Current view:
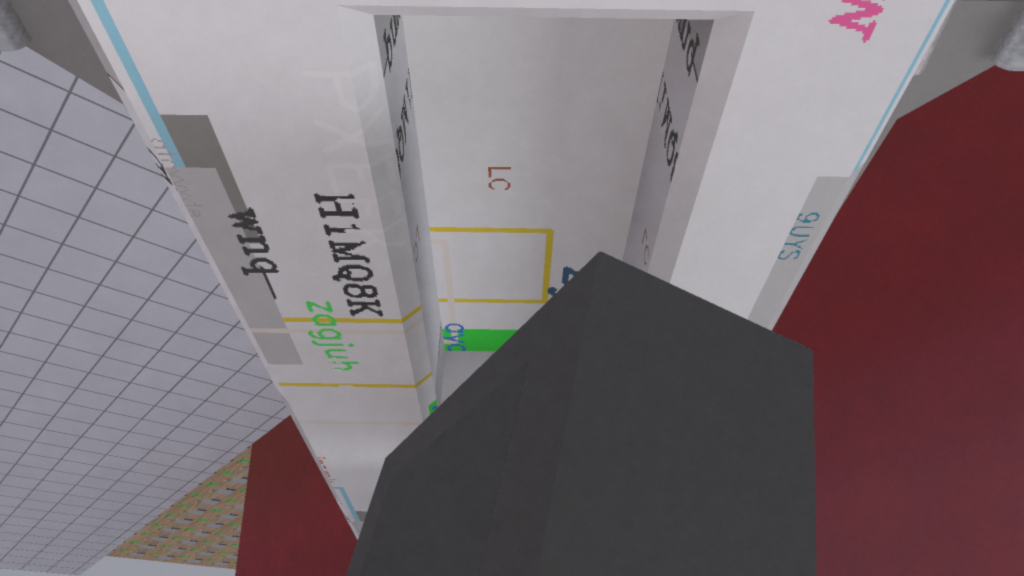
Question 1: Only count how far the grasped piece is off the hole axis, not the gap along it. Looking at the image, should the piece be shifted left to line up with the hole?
Yes

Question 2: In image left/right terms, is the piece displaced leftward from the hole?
No

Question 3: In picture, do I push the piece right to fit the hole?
No

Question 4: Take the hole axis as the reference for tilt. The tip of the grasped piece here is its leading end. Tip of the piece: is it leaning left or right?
Right.

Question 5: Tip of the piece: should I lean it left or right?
Left.

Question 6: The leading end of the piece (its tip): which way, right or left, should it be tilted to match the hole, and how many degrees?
Left, 12°

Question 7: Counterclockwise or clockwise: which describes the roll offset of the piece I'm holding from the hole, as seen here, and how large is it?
Clockwise, 24°.

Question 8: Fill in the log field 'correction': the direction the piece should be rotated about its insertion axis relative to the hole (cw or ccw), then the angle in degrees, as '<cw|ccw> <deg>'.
ccw 24

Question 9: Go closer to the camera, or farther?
Closer.

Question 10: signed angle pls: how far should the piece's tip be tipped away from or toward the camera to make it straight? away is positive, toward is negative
+2°

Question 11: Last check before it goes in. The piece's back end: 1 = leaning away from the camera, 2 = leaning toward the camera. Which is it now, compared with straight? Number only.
1

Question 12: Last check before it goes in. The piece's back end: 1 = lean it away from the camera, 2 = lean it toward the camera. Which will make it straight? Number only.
2
